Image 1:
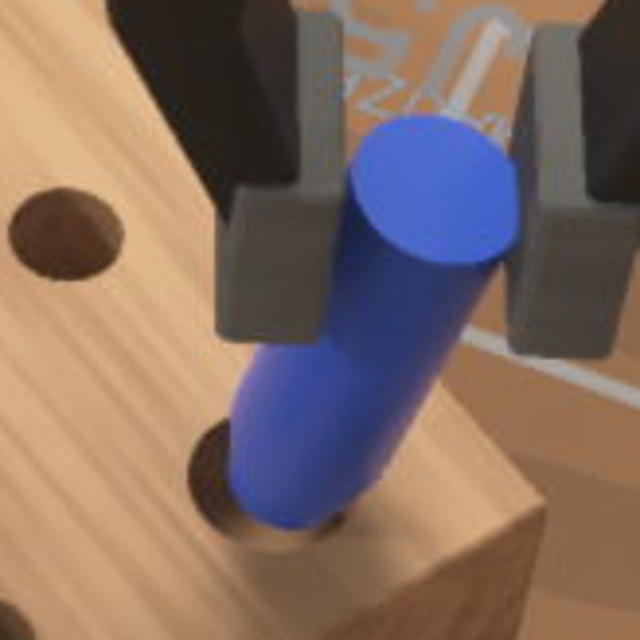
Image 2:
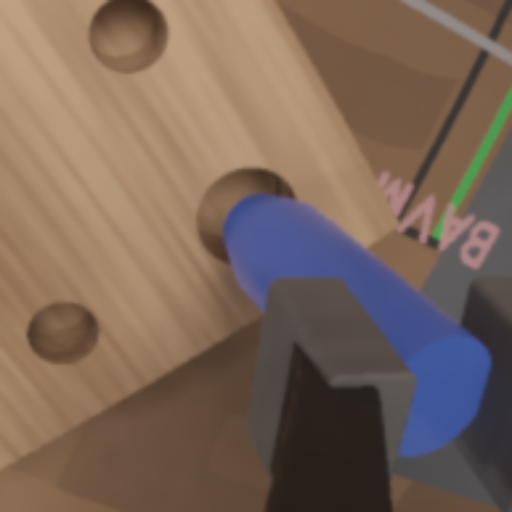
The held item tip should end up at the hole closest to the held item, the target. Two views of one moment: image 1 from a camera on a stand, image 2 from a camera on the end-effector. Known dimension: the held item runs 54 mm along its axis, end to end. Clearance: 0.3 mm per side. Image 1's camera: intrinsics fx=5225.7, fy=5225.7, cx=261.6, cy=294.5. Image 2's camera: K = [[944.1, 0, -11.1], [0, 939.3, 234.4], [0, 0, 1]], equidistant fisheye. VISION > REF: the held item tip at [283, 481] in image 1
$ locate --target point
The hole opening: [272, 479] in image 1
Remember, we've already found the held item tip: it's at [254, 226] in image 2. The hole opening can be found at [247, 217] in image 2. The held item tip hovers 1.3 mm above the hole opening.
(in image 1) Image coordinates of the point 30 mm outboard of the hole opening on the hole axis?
[300, 312]
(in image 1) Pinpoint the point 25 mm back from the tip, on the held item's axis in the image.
[352, 351]
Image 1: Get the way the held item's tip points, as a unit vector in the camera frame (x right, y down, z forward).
[-0.27, 0.55, 0.79]
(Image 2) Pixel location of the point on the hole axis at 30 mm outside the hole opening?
[300, 295]
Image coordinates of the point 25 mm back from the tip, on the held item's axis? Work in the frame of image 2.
[326, 292]
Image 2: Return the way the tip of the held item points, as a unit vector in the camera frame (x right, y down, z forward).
[-0.19, -0.40, 0.90]
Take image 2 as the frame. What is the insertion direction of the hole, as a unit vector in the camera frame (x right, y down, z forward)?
[0.00, -0.38, 0.92]
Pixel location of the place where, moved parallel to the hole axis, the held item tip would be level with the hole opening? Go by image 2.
[253, 223]
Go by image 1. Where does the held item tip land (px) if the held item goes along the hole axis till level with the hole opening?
[282, 488]
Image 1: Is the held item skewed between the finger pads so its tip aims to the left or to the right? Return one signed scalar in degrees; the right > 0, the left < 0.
-11
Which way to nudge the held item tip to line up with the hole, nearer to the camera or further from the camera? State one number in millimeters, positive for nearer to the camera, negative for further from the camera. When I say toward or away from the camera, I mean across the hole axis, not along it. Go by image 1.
-0.9
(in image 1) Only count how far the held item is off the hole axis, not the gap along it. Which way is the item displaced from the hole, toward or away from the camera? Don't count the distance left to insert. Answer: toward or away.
toward
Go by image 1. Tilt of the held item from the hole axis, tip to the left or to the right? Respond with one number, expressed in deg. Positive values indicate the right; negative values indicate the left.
-11
